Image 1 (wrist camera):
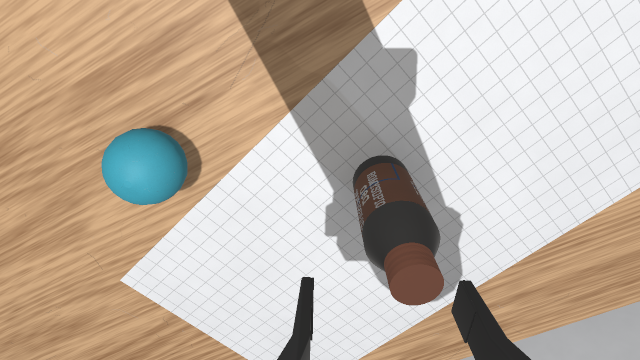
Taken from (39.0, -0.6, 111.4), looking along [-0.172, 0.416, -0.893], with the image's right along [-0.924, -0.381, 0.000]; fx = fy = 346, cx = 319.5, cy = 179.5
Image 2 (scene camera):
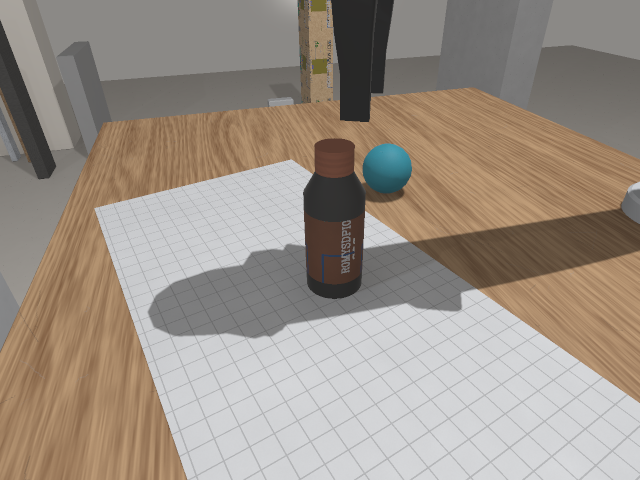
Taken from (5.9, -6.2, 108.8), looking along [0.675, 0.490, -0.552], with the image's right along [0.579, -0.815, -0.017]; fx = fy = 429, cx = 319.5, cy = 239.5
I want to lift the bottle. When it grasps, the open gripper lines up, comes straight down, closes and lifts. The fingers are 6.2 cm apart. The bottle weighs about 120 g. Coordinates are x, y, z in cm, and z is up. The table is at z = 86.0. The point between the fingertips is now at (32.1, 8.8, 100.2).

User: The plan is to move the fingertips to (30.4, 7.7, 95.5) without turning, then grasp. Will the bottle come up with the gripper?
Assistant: No

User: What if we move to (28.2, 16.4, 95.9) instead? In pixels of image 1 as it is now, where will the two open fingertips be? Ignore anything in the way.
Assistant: (327, 341) and (420, 343)

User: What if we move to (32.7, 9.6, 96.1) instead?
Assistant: (299, 245) and (412, 247)

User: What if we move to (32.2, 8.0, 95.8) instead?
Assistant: (318, 222) and (433, 224)

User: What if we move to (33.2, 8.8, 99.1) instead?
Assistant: (291, 268) and (425, 271)
